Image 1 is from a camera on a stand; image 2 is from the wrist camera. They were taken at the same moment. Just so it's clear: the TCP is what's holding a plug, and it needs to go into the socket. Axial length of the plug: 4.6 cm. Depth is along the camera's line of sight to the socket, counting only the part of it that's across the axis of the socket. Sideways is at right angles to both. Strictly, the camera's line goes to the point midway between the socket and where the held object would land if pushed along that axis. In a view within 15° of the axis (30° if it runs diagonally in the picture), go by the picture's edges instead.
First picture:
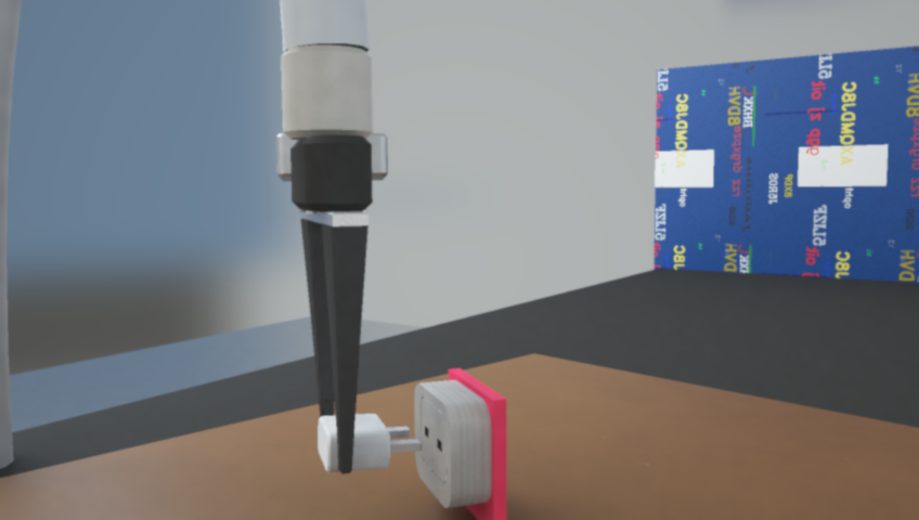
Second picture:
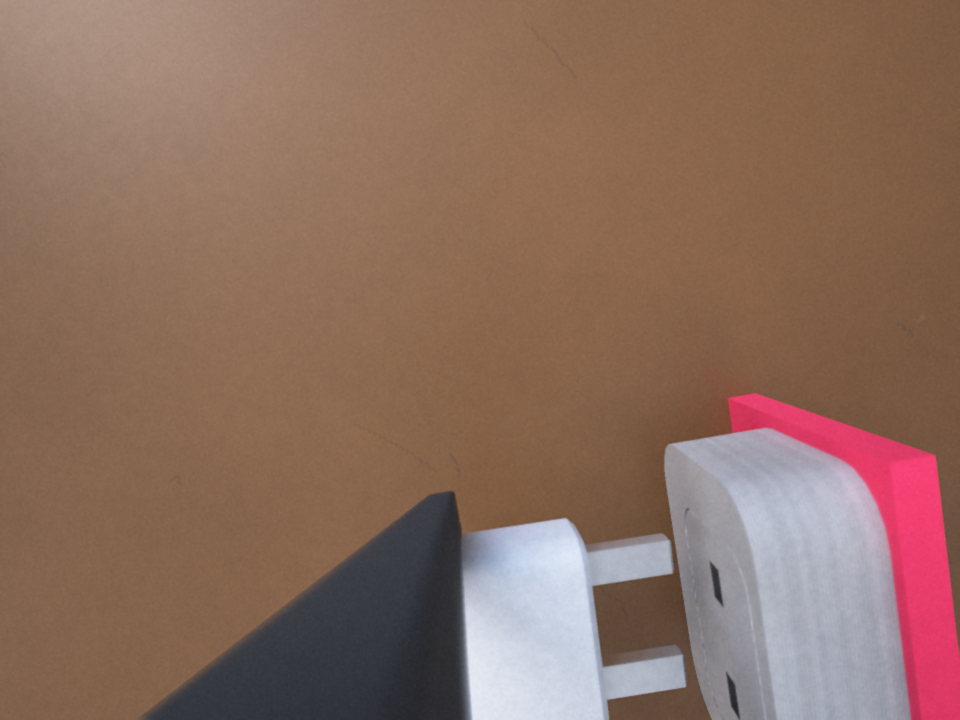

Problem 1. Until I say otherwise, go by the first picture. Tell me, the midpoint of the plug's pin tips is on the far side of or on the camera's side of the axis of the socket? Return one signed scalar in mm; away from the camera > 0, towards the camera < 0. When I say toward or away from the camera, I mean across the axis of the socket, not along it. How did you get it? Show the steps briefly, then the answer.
The first picture: tip at (414, 438), socket at (432, 438)
The second picture: tip at (676, 609), socket at (724, 640)
Let g be the gap along the axis, d the offset away from the first picture's camera, and s the offset downward in the first picture
s ≈ -1.2 mm
In the first picture it looks 9.4 mm out along the axis: 0.96 g + 0.28 d = 9.4
In the second picture it looks -6.6 mm across the axis (down is positive): -0.98 d - 0.17 s = -6.6
Solving: g = 7.8 mm, d = 6.9 mm
=> +6.9
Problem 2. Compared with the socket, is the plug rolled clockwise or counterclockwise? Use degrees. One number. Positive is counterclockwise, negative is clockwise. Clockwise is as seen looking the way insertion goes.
0
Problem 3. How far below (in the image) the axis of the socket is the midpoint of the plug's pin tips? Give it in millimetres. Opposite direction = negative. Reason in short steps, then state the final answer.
Tip at (414, 438), socket at (432, 438)
Gap along the axis ≈ 7.8 mm
Pushed straight in, it lands at (429, 436)
Its miss has a component of 2.5 px up in the image
Scale that way ≈ 2.01 px/mm
Offset = 2.5 / 2.01 = 1.2 mm
=> -1.2
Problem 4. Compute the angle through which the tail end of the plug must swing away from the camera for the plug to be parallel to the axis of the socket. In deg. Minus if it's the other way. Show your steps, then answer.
If it were straight, the plug would be seen about 75° from end-on
It's seen about 76° from end-on
Its tail end leans 76 - 75 = 1° away from the camera, so its tip points towards the camera
=> -1
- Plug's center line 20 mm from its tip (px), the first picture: (375, 440)
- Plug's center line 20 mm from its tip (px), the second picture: (571, 625)
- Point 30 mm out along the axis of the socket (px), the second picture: (566, 666)
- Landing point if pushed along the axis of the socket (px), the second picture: (717, 602)
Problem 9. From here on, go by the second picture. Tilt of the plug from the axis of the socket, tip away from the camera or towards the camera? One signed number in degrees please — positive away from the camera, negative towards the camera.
+3
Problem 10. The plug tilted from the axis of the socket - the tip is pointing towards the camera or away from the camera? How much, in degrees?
3 degrees away
